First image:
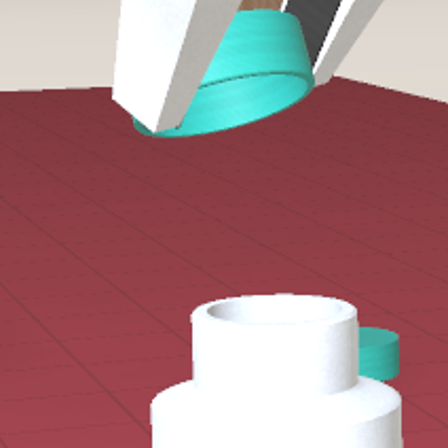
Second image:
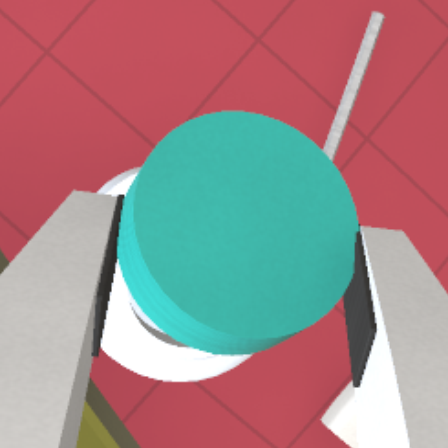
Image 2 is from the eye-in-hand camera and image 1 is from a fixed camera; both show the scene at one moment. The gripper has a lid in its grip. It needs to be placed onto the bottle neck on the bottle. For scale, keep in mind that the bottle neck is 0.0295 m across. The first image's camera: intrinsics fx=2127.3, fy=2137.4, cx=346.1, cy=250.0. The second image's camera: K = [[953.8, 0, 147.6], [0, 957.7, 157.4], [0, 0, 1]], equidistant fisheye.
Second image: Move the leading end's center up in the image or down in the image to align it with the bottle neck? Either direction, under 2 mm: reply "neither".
down
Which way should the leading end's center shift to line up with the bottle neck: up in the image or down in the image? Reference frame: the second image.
down
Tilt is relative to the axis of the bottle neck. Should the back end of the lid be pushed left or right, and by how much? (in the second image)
Left, 10.2°
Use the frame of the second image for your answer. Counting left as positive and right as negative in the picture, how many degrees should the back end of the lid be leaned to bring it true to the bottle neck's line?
10.2°
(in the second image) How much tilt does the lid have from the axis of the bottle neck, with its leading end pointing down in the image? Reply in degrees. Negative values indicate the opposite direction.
22.2
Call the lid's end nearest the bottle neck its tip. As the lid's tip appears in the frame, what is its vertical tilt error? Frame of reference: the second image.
Tip tilted down
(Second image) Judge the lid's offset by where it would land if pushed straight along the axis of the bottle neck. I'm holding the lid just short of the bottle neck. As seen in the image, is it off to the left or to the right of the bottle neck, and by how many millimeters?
To the right, 1 mm
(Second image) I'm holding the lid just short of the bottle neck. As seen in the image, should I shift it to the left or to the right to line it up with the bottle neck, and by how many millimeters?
To the left, 1 mm
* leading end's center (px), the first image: [225, 105]
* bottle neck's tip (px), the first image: [274, 309]
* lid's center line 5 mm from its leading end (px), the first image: [218, 79]
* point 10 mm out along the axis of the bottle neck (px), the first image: [273, 253]
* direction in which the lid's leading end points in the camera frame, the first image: [0.25, 0.95, -0.19]
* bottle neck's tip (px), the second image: [191, 283]
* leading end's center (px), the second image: [224, 245]
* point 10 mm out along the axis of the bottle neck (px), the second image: [198, 290]
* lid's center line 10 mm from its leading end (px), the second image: [247, 223]
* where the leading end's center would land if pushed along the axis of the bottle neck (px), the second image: [196, 230]
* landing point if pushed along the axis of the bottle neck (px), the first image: [230, 304]
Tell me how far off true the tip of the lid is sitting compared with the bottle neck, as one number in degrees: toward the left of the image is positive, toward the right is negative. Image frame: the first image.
-12.7°
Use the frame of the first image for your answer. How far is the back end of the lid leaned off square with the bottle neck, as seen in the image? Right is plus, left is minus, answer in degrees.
-12.7°
